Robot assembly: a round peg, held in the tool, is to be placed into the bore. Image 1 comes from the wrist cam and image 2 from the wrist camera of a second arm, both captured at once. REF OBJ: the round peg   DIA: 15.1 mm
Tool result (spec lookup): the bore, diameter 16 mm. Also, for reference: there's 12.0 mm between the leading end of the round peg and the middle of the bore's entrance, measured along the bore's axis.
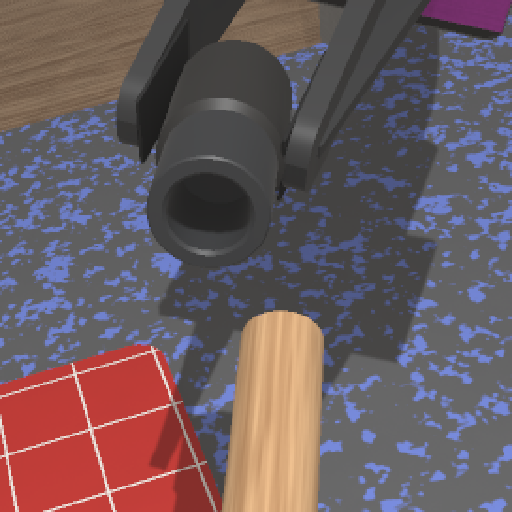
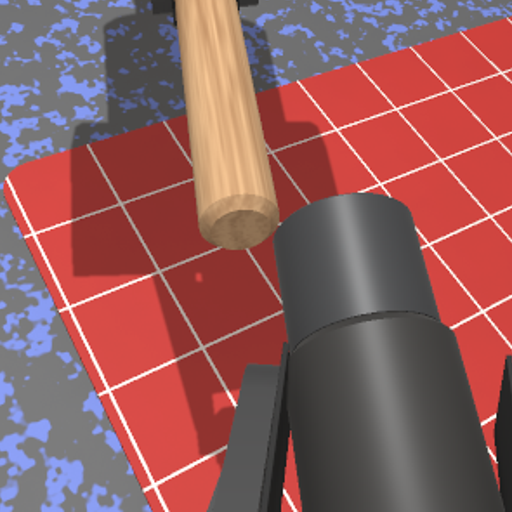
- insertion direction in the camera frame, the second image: [0.16, 0.76, -0.63]
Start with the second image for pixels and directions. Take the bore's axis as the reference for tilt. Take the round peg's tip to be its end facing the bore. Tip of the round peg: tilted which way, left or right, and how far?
2° to the right
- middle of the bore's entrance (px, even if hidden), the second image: (342, 231)
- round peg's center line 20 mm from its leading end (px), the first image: (276, 417)
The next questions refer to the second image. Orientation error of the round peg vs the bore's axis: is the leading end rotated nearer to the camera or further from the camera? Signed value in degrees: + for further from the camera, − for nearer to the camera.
-10
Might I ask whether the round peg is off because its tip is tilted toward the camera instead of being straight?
Yes
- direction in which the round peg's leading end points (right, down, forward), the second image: [0.18, 0.64, -0.75]
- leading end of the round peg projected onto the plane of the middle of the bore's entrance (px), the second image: (248, 289)
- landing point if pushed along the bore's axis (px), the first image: (285, 295)
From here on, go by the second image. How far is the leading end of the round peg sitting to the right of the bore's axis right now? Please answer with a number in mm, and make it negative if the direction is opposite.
-17
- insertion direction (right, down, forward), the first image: [0.14, -0.64, 0.75]
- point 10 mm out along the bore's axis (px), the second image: (332, 180)
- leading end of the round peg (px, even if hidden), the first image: (282, 332)
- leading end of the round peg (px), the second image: (240, 230)
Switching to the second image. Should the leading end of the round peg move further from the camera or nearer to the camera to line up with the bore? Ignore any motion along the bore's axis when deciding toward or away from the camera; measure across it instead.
nearer
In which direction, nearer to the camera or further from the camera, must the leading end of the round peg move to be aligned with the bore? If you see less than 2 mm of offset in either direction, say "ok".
nearer
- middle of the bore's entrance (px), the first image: (208, 215)
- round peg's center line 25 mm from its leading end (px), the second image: (226, 138)
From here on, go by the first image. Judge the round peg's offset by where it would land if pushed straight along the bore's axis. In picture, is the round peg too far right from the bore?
Yes
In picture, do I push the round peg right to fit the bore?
No
